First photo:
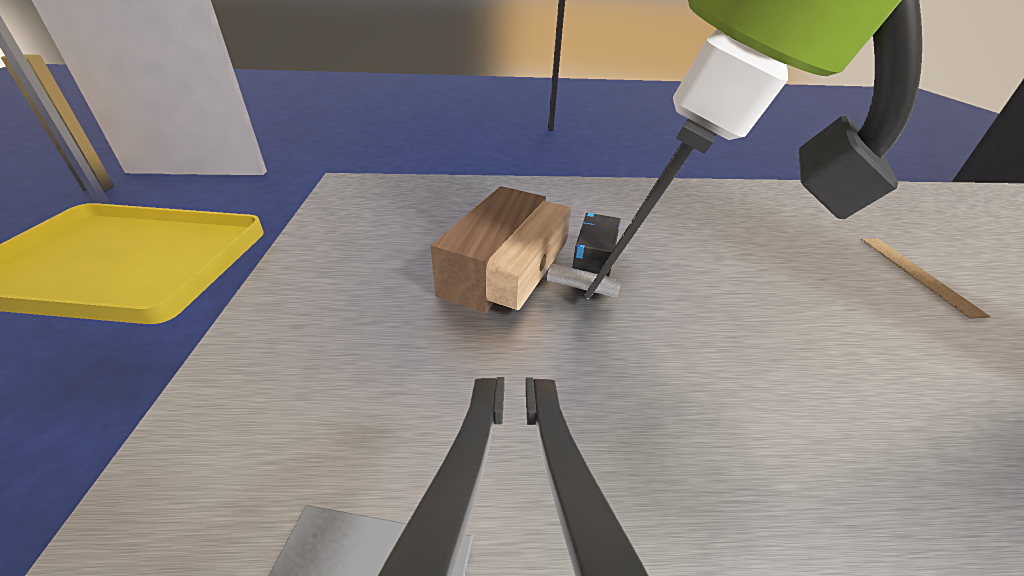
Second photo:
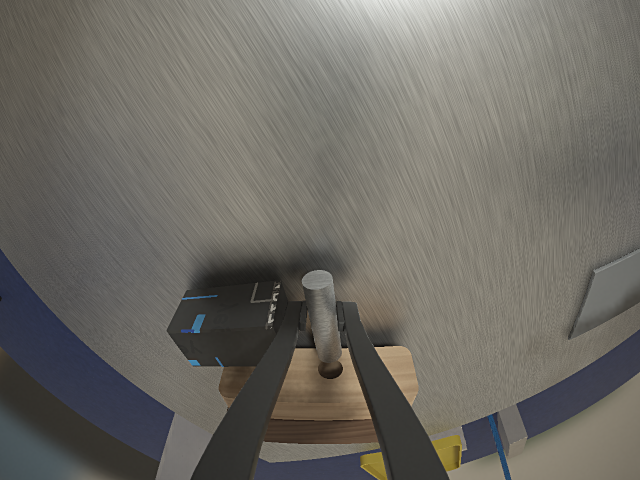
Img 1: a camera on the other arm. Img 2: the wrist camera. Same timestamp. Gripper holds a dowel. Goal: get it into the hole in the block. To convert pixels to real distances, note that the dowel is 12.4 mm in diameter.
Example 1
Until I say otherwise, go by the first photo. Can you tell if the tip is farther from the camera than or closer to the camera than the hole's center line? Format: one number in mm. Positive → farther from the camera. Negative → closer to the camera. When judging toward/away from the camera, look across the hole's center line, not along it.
3.9
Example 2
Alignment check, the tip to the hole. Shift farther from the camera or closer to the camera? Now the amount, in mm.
Closer, 3.9 mm
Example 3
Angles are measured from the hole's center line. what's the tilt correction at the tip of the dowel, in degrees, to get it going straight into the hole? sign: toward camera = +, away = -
-5°
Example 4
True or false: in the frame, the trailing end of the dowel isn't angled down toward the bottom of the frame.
True
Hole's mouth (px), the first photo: (542, 262)
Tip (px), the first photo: (549, 272)
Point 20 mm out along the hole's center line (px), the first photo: (570, 270)
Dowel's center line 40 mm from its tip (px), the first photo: (606, 285)
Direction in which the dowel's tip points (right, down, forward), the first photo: [-0.94, -0.24, 0.23]
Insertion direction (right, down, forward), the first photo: [-0.91, -0.28, 0.31]
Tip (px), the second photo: (329, 353)
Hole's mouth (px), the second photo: (330, 368)
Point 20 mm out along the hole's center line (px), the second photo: (330, 345)
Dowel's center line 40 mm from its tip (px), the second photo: (319, 295)
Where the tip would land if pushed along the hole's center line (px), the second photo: (329, 358)
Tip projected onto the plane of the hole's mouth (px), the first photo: (542, 269)
